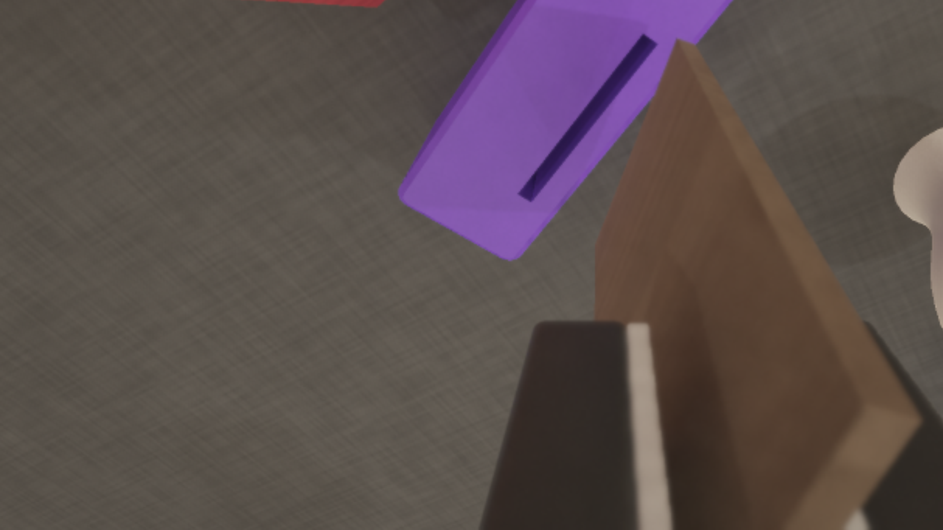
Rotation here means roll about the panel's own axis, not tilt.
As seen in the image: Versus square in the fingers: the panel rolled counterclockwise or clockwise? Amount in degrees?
Clockwise, 18.9°
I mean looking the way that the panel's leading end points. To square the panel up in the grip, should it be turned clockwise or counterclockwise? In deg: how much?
Counterclockwise, 18.9°
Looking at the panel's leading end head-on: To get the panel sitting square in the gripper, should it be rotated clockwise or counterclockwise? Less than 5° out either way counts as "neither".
Clockwise
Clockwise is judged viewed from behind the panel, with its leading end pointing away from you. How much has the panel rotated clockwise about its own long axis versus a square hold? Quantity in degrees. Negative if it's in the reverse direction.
18.9
